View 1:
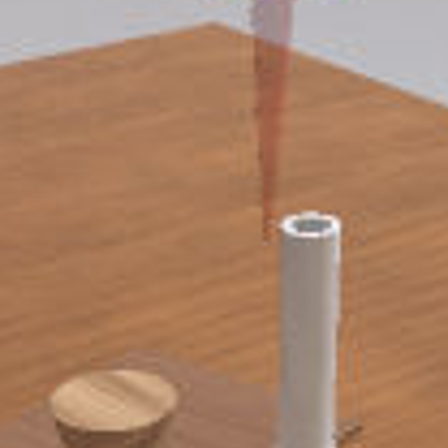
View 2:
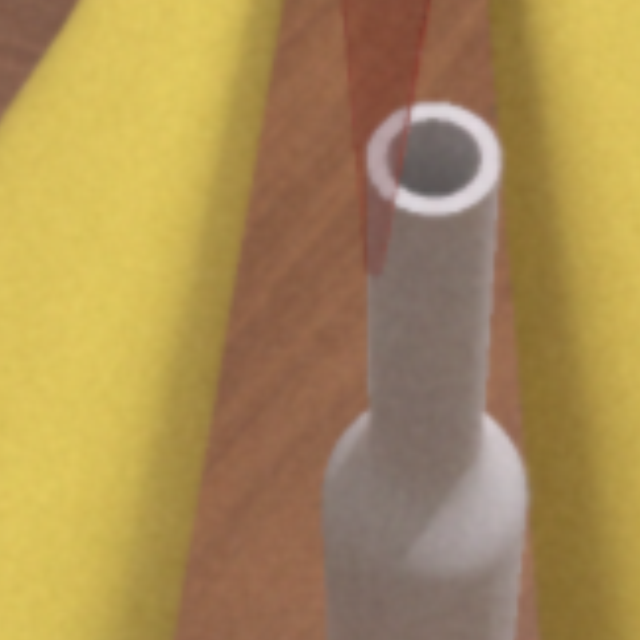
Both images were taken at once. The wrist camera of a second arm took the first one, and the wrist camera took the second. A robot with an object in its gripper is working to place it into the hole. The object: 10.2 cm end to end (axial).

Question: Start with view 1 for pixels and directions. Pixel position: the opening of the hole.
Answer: (310, 224)
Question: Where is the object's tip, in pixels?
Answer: (267, 237)
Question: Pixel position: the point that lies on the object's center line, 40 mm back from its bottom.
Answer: (272, 21)
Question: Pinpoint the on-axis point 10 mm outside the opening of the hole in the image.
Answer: (312, 174)
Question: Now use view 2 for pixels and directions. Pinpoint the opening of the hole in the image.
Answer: (433, 157)
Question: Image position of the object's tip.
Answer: (374, 268)
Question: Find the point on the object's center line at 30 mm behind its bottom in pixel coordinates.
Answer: (383, 54)
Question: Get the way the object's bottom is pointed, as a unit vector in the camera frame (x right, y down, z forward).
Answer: [-0.05, 0.67, 0.74]
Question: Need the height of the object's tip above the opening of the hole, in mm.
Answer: 1.6 mm
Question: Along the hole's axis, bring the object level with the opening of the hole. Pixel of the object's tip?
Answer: (374, 279)
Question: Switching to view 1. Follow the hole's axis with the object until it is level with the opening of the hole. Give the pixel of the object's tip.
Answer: (267, 245)
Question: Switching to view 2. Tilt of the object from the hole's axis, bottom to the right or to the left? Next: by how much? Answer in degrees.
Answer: Left, 1°
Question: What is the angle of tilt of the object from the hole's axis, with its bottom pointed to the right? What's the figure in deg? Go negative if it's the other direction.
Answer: -1
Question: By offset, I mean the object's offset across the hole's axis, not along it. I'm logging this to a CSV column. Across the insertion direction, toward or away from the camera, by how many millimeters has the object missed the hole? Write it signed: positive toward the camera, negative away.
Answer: 11.9
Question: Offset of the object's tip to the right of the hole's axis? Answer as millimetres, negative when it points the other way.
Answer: -4.8
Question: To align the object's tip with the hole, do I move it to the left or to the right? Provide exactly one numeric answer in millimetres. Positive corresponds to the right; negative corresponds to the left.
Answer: 4.8
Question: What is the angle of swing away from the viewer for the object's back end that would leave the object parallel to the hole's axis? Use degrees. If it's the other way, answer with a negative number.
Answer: 2
